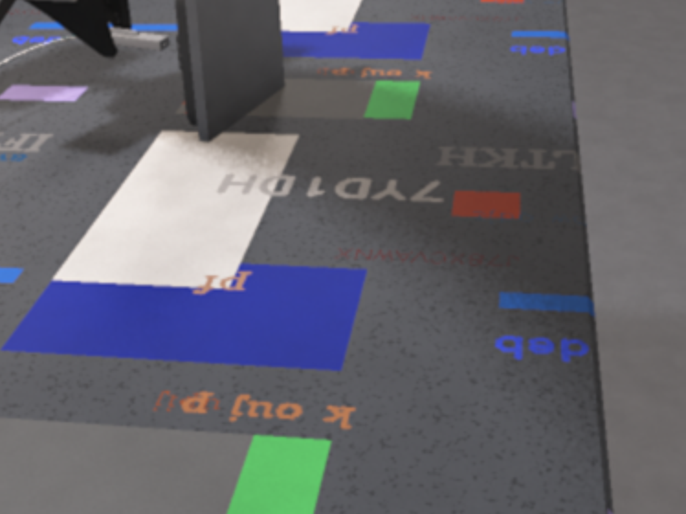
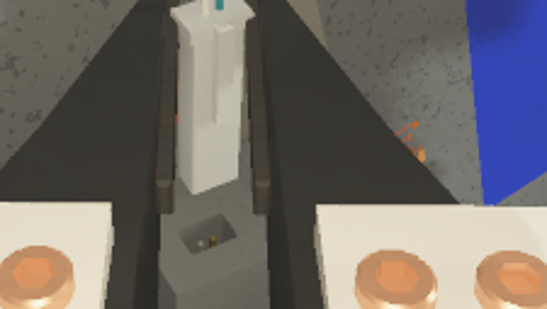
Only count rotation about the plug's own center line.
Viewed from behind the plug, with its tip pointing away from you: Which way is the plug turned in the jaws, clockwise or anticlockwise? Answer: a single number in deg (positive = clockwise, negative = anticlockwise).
-29

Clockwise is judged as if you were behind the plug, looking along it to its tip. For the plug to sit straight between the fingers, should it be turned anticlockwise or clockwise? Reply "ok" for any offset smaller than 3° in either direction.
Clockwise
